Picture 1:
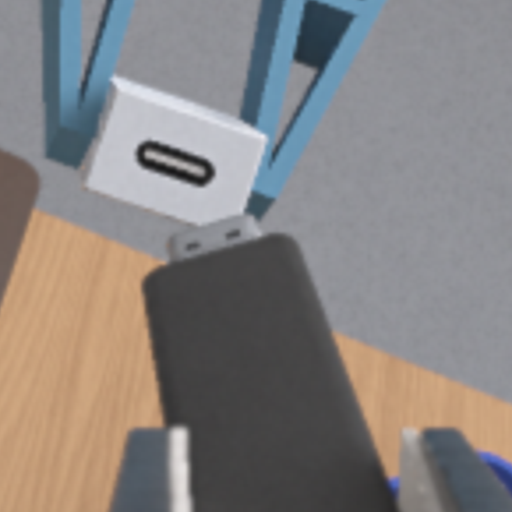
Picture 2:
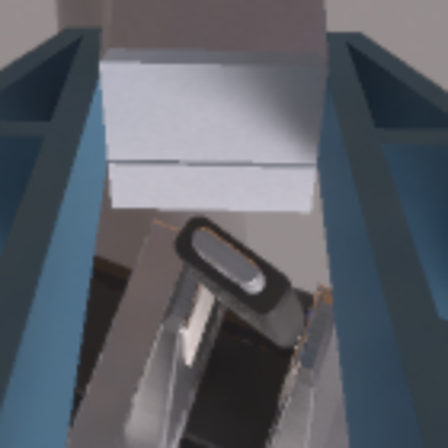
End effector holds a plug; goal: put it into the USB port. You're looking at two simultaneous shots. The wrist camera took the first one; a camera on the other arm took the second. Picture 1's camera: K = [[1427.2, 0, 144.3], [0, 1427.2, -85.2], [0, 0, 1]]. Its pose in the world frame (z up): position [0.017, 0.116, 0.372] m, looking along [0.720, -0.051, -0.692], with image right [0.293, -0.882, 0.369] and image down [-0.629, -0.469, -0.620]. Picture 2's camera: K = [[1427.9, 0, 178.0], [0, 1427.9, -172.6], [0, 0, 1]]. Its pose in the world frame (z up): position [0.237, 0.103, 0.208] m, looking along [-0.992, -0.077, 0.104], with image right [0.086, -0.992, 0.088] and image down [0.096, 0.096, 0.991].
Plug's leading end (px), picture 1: (211,233)
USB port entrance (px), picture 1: (175,163)
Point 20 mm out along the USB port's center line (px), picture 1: (197,189)
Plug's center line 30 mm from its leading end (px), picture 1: (268,447)
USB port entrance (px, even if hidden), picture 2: (212,153)
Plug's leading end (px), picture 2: (224,255)
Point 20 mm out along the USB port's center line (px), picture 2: (210,255)
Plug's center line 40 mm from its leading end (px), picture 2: (256,302)
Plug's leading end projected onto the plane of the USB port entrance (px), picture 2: (229,127)
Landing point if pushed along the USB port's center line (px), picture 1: (180,192)
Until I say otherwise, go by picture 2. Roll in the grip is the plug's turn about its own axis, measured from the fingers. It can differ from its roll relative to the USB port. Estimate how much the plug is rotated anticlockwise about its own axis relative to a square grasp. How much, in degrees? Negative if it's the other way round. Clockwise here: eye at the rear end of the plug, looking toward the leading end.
15.3
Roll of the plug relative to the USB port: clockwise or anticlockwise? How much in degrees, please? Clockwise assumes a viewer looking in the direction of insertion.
Anticlockwise, 35.9°
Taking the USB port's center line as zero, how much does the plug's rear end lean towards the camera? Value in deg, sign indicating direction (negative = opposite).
-18.0
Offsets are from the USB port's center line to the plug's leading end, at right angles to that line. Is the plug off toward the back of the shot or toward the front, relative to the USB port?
Toward the back
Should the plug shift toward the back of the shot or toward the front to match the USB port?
Toward the front
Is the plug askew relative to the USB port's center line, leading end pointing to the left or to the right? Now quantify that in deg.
Left, 6.4°
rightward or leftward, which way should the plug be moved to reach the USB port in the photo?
leftward
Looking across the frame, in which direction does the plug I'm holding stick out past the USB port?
To the right.
